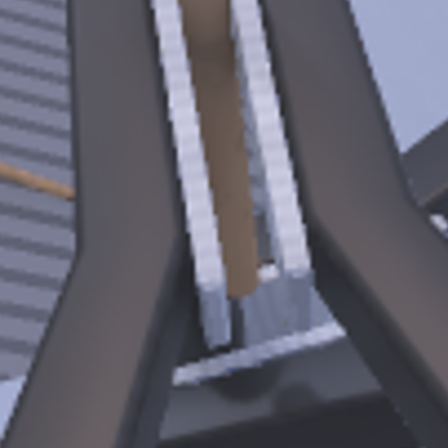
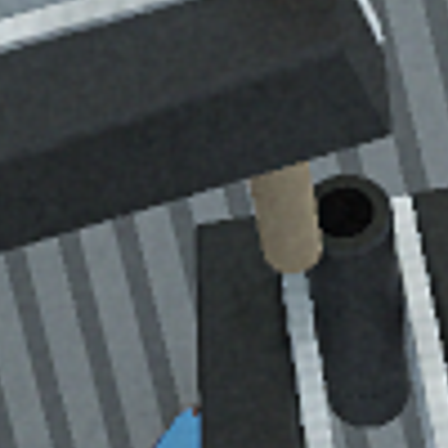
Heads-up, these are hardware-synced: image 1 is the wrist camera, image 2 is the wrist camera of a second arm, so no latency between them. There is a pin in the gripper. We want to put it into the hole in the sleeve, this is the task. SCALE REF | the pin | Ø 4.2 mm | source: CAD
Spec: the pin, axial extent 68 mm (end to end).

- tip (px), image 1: [237, 279]
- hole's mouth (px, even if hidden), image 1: [197, 260]
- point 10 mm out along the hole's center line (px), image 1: [187, 183]
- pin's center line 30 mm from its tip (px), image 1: [206, 26]
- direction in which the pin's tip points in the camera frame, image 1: [0.14, 0.79, 0.60]
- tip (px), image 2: [292, 248]
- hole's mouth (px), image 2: [344, 212]
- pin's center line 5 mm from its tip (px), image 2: [285, 211]
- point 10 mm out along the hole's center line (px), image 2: [333, 135]
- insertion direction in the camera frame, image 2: [0.13, 0.52, 0.85]
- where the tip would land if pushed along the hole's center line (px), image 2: [293, 255]
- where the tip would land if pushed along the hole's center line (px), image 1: [238, 286]

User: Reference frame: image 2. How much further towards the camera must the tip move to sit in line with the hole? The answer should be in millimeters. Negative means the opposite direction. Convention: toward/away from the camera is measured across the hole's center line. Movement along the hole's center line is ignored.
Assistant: -2.9

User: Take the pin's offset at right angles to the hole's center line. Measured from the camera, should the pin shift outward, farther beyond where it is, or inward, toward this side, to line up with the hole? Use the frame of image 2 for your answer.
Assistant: Outward

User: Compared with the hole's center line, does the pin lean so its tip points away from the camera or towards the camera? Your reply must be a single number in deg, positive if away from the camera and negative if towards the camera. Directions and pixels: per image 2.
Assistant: 0

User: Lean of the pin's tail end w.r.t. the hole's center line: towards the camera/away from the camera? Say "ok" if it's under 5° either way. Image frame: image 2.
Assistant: ok

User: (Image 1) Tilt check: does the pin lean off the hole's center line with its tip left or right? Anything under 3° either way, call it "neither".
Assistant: neither
